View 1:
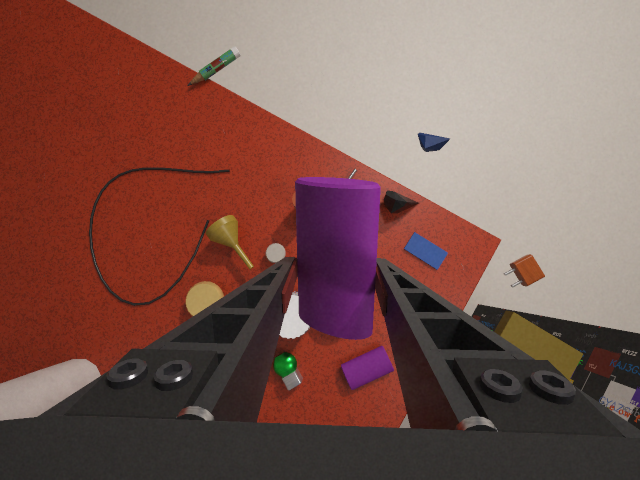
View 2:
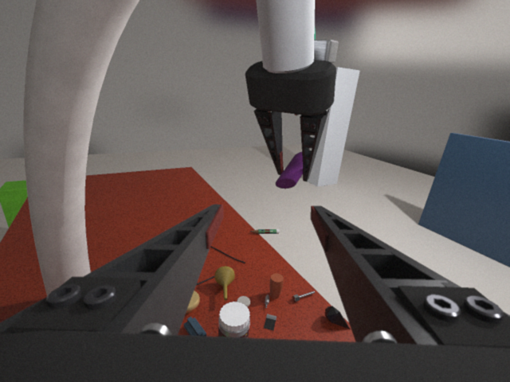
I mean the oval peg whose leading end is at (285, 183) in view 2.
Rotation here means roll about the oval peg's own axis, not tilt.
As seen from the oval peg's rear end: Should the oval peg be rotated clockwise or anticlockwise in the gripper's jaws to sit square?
anticlockwise
